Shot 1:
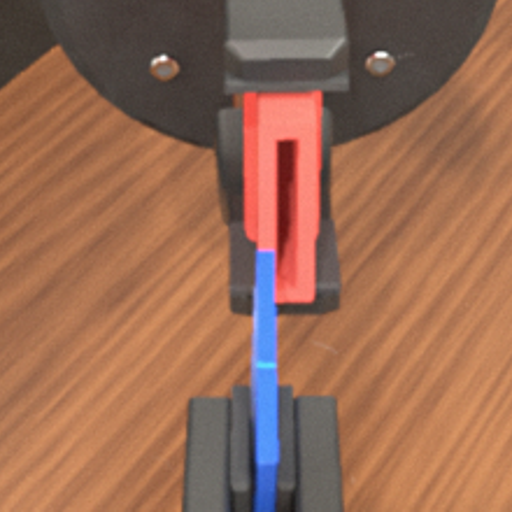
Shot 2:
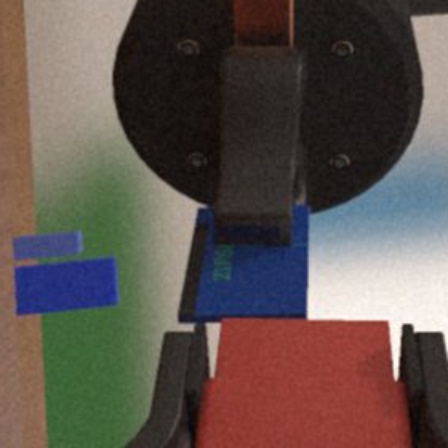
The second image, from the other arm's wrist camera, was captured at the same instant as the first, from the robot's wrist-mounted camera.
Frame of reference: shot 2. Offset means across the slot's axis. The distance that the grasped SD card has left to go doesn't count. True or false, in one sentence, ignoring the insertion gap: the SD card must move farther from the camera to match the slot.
False, it must not move farther from the camera.

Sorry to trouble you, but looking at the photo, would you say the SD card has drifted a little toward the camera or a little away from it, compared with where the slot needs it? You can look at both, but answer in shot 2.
away

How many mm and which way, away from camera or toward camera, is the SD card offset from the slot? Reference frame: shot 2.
4.1 mm away from the camera.

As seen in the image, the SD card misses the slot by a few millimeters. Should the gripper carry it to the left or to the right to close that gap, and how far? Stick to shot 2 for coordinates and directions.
To the right, 11.4 mm

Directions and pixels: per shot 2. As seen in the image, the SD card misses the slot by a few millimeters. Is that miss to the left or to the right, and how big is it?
To the left, 11.4 mm

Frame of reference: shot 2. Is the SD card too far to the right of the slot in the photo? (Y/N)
N
